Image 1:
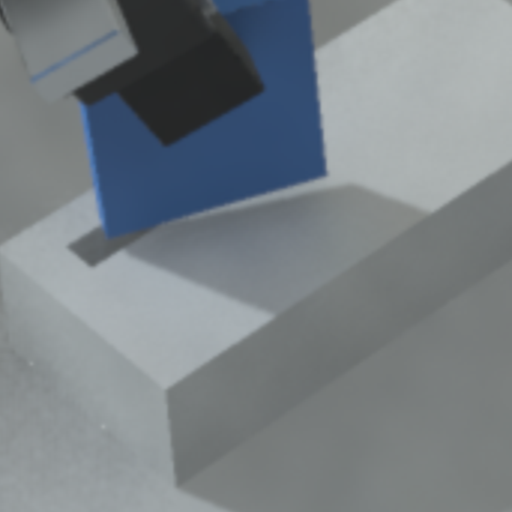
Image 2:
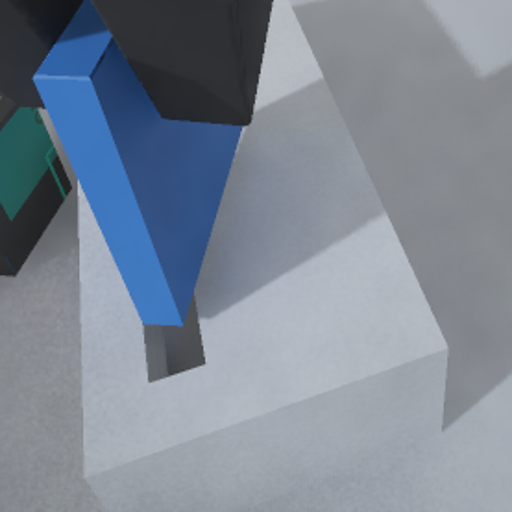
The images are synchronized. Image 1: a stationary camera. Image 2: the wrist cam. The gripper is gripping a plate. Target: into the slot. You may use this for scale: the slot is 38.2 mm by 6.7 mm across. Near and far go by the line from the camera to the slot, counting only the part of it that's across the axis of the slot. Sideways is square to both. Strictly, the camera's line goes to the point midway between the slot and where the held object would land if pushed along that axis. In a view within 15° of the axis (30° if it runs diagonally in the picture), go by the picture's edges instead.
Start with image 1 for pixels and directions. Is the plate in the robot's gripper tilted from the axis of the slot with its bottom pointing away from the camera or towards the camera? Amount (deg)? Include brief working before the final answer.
If it were straight, the plate would be seen about 46° from end-on
It's seen about 44° from end-on
Its tail end leans 46 - 44 = 2° towards the camera, so its bottom points away from the camera
So: 2 deg away
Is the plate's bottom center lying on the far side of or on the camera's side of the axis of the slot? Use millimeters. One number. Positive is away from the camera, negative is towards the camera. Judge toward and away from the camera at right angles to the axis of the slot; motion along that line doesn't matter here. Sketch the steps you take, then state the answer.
Image 1: bottom at [214, 197], slot at [172, 198]
Image 2: bottom at [202, 205], slot at [160, 248]
Let g be the gap along the axis, d the offset away from image 1's camera, and s the offset to the right in image 1
s ≈ 6.7 mm
In image 1 it looks -0.6 mm out along the axis: 0.72 g + 0.7 d - 0.01 s = -0.6
In image 2 it looks 7.0 mm across the axis (right is positive): -0.71 d + 0.7 s = 7.0
Solving: g = 2.4 mm, d = -3.3 mm
So: -3.3
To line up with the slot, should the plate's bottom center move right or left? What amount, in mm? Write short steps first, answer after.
Bottom at [214, 197], slot at [172, 198]
Gap along the axis ≈ 2.5 mm
Pushed straight in, it lands at [215, 208]
Its miss has a component of 41.8 px right
Scale that way ≈ 6.26 px/mm
Offset = 41.8 / 6.26 = 6.7 mm
So: 6.7 mm left
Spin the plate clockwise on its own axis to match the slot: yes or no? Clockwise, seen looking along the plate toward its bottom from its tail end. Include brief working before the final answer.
Across its bottom, its midline runs from [103, 229] to [322, 166]
Matched to the slot, that would run from [125, 257] to [300, 139]
So it's rolled about 23° clockwise
So: no
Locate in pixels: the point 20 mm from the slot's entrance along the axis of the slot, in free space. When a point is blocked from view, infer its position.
[163, 107]
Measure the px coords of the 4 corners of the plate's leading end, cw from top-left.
[99, 218], [318, 156], [327, 177], [107, 240]
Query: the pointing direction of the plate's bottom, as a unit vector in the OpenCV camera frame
[0.02, 0.71, 0.71]
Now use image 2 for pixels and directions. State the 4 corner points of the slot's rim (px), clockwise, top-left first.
[126, 160], [170, 149], [206, 364], [148, 383]
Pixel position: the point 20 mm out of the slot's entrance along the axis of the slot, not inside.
[125, 146]
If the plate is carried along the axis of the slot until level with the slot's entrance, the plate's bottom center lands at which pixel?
[205, 216]
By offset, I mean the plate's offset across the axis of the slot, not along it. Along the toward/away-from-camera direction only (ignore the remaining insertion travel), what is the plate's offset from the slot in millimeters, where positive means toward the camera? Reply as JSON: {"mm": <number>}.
{"mm": -2.8}
